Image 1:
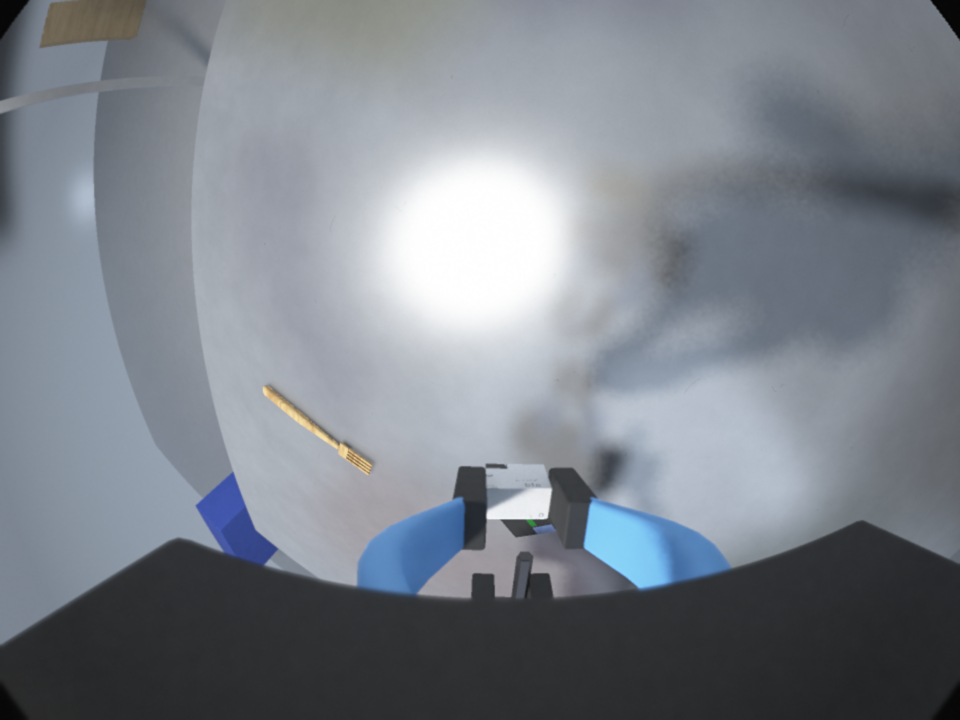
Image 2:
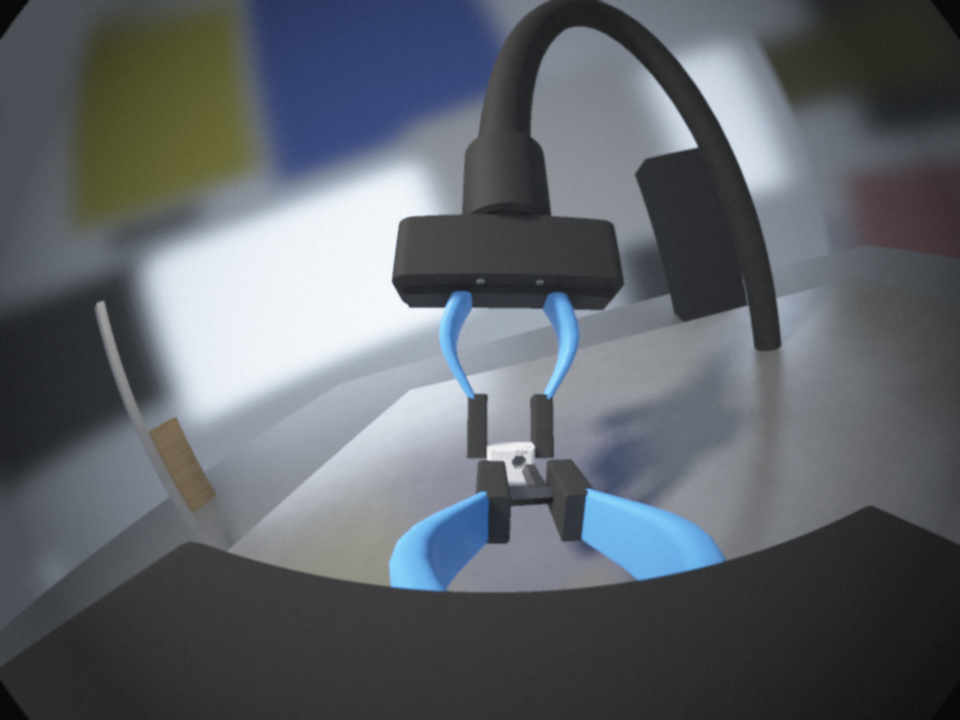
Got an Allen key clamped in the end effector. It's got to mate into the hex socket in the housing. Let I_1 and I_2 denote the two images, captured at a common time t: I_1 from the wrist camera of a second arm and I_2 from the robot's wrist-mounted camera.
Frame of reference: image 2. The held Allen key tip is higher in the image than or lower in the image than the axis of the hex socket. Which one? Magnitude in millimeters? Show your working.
Tip at (529, 470), hex socket at (519, 462)
Gap along the axis ≈ 24.8 mm
Pushed straight in, it lands at (524, 459)
Its miss has a component of 2.8 px toward the top of the picture
Scale that way ≈ 1.83 px/mm
Offset = 2.8 / 1.83 = 1.5 mm
Answer: 1.5 mm higher
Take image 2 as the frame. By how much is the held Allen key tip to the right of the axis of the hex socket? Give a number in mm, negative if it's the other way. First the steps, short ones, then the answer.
Tip at (529, 470), hex socket at (519, 462)
Gap along the axis ≈ 24.8 mm
Pushed straight in, it lands at (524, 459)
Its miss has a component of 5.0 px to the right
Scale that way ≈ 1.88 px/mm
Offset = 5.0 / 1.88 = 2.7 mm
Answer: 2.7
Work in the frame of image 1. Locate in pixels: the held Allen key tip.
(525, 555)
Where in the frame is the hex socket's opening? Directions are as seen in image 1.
(524, 510)
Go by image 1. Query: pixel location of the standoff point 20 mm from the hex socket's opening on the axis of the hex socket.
(520, 545)
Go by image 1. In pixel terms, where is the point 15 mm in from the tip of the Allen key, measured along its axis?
(522, 577)
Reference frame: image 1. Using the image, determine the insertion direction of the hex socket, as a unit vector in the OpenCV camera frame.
[0.04, -0.98, -0.20]
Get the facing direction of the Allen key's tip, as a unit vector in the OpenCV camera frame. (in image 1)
[0.03, -0.98, -0.20]
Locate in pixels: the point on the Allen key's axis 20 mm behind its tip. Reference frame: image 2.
(535, 482)
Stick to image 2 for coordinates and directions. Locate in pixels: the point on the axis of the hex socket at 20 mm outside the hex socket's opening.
(522, 471)
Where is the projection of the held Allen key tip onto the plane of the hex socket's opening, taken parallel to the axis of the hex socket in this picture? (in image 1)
(531, 512)
